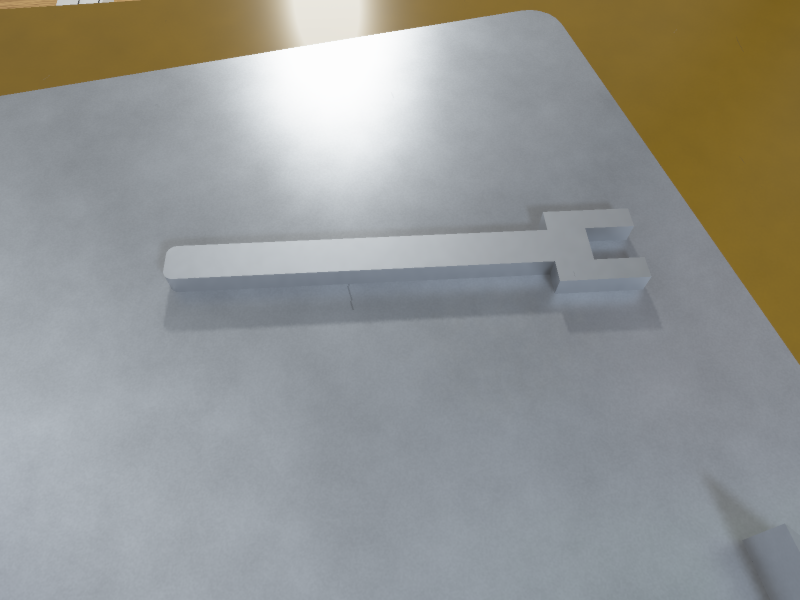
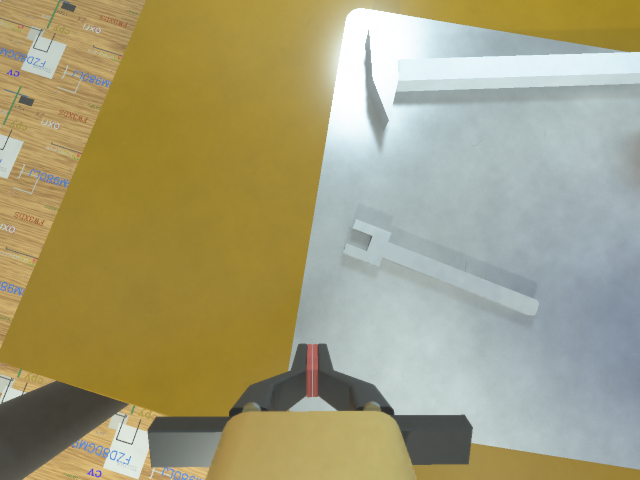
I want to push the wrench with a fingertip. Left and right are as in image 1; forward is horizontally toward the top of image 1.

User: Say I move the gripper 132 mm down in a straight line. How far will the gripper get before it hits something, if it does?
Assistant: All the way
